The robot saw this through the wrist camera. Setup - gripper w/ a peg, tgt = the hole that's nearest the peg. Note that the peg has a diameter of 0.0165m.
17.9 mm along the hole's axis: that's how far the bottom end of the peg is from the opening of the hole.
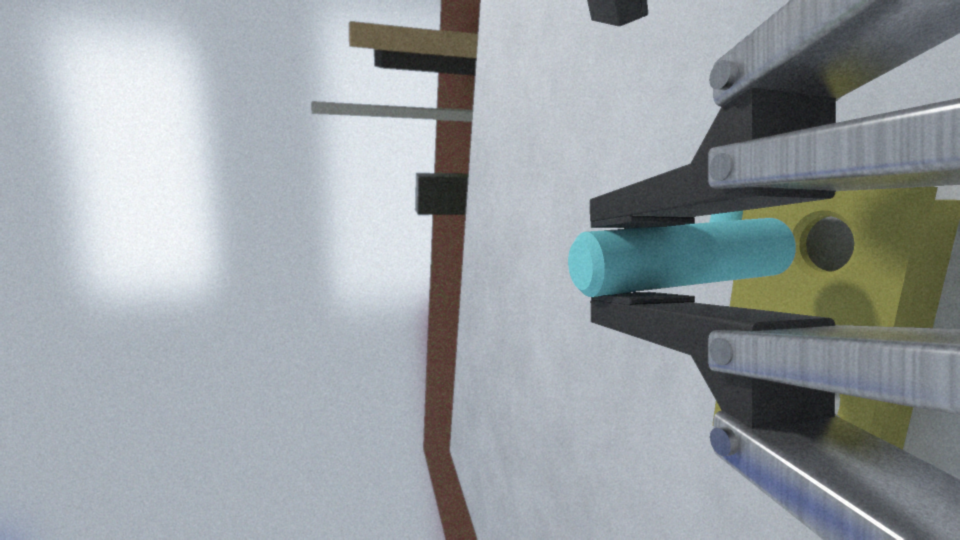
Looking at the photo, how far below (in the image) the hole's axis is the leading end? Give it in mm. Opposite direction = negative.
0.0

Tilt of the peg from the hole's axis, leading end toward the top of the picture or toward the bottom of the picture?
up

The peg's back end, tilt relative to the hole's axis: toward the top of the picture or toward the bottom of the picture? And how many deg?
down, 3°

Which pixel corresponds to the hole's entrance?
(820, 244)

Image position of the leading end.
(774, 246)

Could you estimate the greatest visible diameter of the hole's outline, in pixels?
56 px

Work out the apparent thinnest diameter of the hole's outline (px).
54 px

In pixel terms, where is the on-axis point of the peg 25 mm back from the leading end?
(703, 253)

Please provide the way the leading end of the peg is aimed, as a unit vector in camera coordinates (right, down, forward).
[0.95, -0.09, 0.28]

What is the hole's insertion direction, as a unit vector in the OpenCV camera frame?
[0.96, -0.04, 0.29]

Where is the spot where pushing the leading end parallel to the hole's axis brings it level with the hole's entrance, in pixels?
(821, 244)
